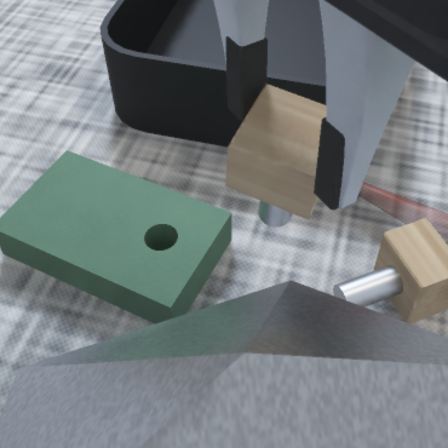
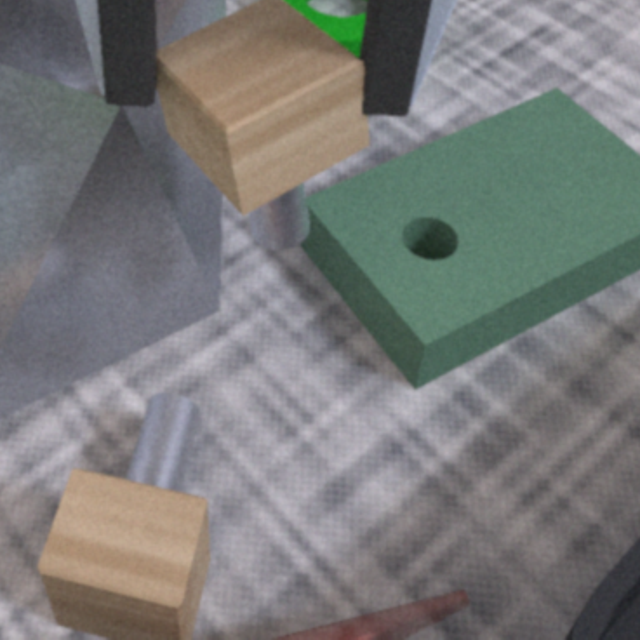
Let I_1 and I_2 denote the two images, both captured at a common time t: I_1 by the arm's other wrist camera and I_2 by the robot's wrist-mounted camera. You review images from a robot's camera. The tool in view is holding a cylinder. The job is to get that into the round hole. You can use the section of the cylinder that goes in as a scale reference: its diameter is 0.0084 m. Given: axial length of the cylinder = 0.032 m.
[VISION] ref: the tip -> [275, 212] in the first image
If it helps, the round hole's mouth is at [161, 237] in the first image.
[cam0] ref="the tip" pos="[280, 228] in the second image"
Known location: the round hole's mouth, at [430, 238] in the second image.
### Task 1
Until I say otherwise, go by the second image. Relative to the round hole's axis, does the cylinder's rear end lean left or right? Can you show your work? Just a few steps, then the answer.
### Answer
Tip at [280, 228]
30 mm back along its center line: [253, 68]
If it were straight, that would be at [287, 70]
The difference has a component of 34.1 px left
At about 8.03 px/mm, that's 34.1 / 8.03 = 4.2 mm
Its rear end leans asin(4.2 / 30) = 8° that way, so its tip points right
So: Left
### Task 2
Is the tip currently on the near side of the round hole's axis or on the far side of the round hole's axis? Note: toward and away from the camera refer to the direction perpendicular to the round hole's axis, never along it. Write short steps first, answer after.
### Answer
The second image: tip at [280, 228], round hole at [430, 238]
The first image: tip at [275, 212], round hole at [161, 237]
Let g be the gap along the axis, d the offset away from the second image's camera, and s the offset to the right in the second image
s ≈ -23.2 mm
In the second image it looks -3.3 mm out along the axis: 0.65 g + 0.75 d + 0.08 s = -3.3
In the first image it looks 28.2 mm across the axis (right is positive): -0.98 d - 0.19 s = 28.2
Solving: g = 25.8 mm, d = -24.3 mm
So: Near side
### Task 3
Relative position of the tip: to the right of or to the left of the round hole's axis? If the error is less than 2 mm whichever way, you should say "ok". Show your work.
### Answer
Tip at [280, 228], round hole at [430, 238]
Gap along the axis ≈ 25.5 mm
Pushed straight in, it lands at [276, 330]
Its miss has a component of 140.4 px left
Scale that way ≈ 6.04 px/mm
Offset = 140.4 / 6.04 = 23.2 mm
So: Left
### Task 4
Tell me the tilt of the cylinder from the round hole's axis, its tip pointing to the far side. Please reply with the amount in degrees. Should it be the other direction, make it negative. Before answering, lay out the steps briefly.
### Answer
Tip at [280, 228]
30 mm back along its center line: [253, 68]
If it were straight, that would be at [287, 70]
The difference has a component of 0.1 px to the far side
At about 5.35 px/mm, that's 0.1 / 5.35 = 0.0 mm
Its rear end leans asin(0.0 / 30) = 0° that way
So: 0
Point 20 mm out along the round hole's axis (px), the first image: [154, 191]
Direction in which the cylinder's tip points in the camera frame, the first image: [-0.07, 0.60, 0.80]
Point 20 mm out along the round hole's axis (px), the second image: [446, 158]
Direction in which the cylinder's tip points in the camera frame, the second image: [0.17, 0.74, 0.65]
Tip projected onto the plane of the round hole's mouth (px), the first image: [270, 271]
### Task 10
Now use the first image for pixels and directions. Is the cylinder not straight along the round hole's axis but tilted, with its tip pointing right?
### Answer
No
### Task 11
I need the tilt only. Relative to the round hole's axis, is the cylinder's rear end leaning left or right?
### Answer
Right
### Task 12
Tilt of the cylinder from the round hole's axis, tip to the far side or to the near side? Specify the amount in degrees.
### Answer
8 degrees to the far side
